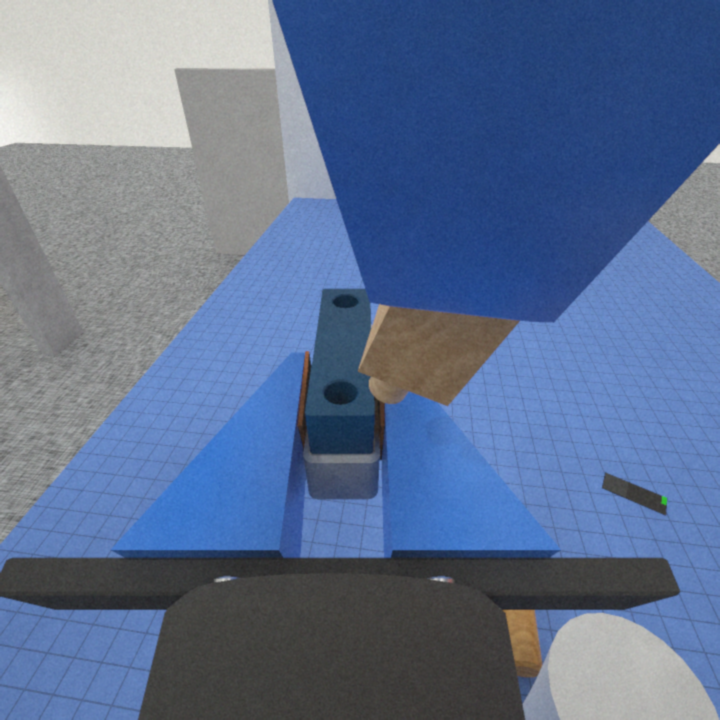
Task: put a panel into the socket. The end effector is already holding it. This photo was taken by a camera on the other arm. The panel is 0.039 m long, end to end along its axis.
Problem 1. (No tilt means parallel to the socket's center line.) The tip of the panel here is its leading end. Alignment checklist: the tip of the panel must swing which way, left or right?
right

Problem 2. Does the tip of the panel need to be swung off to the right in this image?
Yes.

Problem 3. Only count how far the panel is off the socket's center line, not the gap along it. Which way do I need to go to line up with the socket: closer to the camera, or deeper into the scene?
Deeper into the scene.

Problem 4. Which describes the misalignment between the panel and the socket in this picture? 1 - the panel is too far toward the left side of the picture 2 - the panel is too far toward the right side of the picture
2

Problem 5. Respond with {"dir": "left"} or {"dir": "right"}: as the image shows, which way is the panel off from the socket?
{"dir": "right"}

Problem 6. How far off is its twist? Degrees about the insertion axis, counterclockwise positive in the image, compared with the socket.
-12

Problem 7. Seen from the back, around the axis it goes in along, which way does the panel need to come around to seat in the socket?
Counterclockwise

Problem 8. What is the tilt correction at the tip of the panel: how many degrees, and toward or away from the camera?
11° toward the camera

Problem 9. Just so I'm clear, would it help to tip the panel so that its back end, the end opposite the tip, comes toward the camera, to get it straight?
No

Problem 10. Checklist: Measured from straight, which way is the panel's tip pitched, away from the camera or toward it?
The tip is pitched 11° away from the camera.
